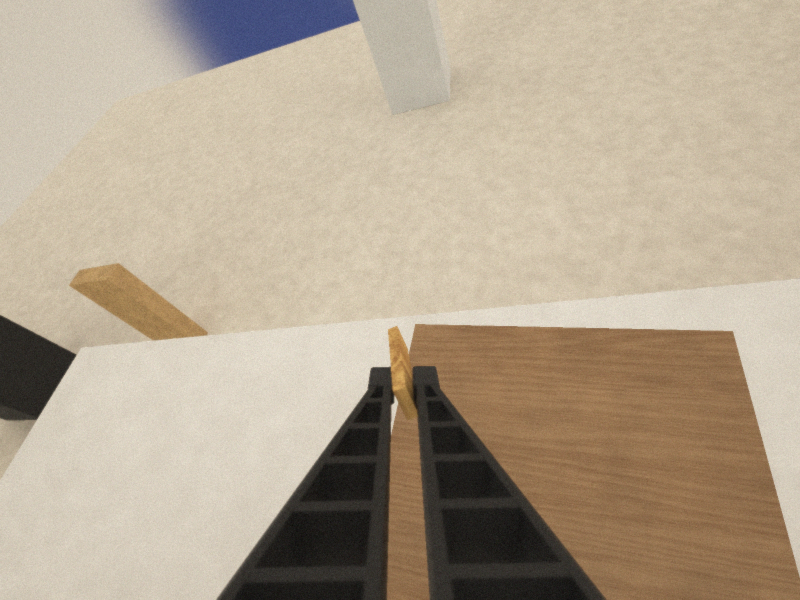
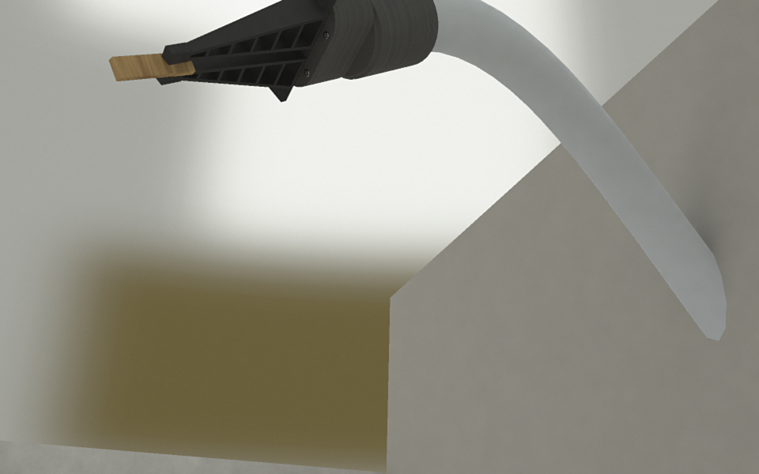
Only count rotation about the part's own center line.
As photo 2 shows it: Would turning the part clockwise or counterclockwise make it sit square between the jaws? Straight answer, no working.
Counterclockwise

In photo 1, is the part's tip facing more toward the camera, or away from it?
Away
